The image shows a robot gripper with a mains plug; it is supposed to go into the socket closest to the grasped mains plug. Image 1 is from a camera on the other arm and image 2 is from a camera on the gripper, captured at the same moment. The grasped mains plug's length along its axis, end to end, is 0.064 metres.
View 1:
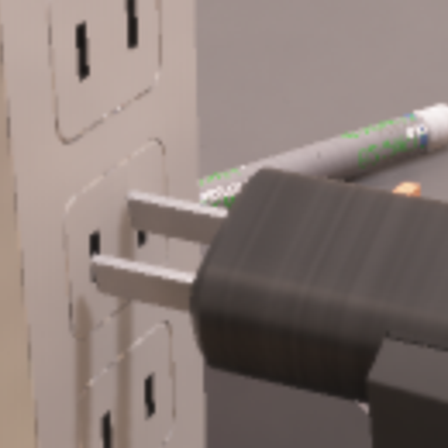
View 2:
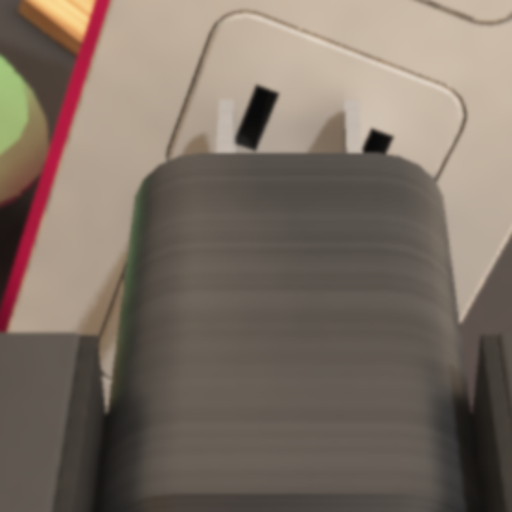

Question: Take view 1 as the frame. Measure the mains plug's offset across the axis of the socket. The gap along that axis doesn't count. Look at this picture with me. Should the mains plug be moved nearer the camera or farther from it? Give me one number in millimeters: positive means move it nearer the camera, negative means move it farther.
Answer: -3 mm

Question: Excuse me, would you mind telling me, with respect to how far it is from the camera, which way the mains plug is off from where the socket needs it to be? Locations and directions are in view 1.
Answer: Too near the camera

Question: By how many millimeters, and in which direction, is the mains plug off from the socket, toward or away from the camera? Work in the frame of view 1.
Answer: 3 mm toward the camera

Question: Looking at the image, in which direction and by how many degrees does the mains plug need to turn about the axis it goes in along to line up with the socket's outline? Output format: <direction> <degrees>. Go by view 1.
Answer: clockwise 20

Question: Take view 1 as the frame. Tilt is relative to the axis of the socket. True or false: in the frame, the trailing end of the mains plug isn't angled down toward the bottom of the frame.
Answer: True

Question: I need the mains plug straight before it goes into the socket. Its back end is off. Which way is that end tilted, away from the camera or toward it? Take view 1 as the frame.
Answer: Away from the camera.

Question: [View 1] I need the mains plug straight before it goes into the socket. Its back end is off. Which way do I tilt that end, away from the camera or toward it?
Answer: Toward the camera.

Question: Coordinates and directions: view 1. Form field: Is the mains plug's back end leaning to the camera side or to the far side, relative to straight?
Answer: The back end leans 6° to the far side.
